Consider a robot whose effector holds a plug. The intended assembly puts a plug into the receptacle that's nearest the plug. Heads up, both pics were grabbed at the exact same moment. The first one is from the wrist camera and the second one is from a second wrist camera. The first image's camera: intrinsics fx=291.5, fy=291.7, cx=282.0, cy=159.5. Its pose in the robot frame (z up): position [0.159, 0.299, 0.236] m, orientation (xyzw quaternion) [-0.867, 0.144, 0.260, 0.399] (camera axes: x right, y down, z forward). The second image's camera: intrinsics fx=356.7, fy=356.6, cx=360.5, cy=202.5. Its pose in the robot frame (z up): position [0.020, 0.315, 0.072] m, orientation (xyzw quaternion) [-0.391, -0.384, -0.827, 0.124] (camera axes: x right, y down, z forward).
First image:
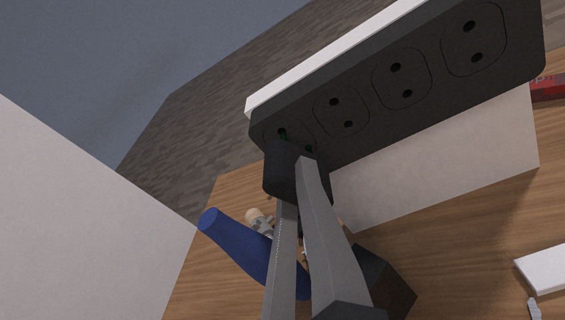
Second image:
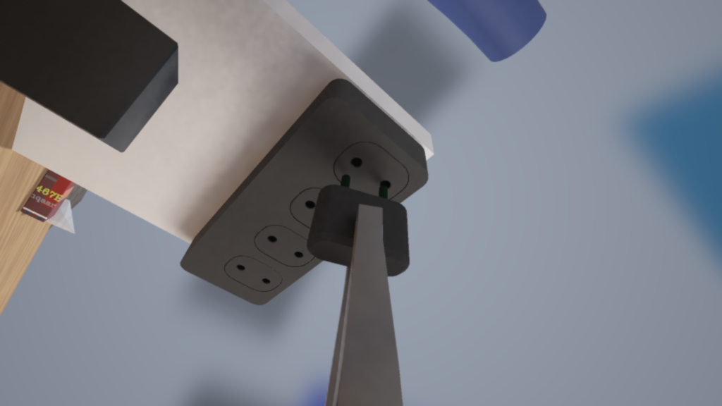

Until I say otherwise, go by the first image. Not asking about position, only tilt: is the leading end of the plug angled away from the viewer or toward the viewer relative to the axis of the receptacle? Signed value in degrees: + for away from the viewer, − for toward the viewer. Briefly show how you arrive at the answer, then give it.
Leading end at [295, 140]
10 mm back along its center line: [296, 150]
If it were straight, that would be at [296, 150]
The difference has a component of 0.0 px toward the viewer
At about 1.26 px/mm, that's 0.0 / 1.26 = 0.0 mm
Its rear end leans asin(0.0 / 10) = 0° that way
Answer: 0
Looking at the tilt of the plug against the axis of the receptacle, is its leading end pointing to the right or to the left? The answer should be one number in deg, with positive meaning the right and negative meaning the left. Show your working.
Leading end at [295, 140]
10 mm back along its center line: [296, 150]
If it were straight, that would be at [296, 150]
The difference has a component of 0.0 px to the left
At about 1.63 px/mm, that's 0.0 / 1.63 = 0.0 mm
Its rear end leans asin(0.0 / 10) = 0° that way
Answer: 0
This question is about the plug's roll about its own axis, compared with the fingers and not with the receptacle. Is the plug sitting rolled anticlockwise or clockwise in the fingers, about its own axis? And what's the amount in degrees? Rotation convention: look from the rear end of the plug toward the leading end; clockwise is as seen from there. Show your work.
Across its leading end, its midline runs from [280, 133] to [310, 148]
Square in the fingers, that would run from [279, 134] to [312, 146]
So it's rolled about 8° clockwise
Answer: Clockwise, 8°
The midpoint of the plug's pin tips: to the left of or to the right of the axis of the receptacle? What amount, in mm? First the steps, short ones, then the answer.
Leading end at [295, 140], receptacle at [290, 141]
Gap along the axis ≈ 2.8 mm
Pushed straight in, it lands at [295, 138]
Its miss has a component of 5.8 px to the right
Scale that way ≈ 1.54 px/mm
Offset = 5.8 / 1.54 = 3.8 mm
Answer: Right, 3.8 mm
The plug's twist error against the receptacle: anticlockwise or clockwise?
The twist error is anticlockwise.
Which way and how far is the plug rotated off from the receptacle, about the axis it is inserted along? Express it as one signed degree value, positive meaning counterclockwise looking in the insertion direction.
+24°
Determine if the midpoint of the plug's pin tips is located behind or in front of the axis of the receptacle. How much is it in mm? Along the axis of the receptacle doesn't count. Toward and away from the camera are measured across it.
In front, 2.4 mm
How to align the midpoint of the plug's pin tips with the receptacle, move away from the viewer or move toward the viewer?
Away
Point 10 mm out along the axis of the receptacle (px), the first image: [290, 151]
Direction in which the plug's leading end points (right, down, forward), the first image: [0.00, -0.66, 0.75]
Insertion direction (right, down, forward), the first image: [0.00, -0.66, 0.75]
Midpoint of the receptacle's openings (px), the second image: [371, 174]
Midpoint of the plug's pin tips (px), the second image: [364, 183]
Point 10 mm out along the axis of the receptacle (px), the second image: [370, 186]
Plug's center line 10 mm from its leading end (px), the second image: [363, 196]
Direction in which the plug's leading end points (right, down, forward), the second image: [0.06, -0.65, 0.76]
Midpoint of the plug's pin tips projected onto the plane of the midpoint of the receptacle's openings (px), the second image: [365, 179]
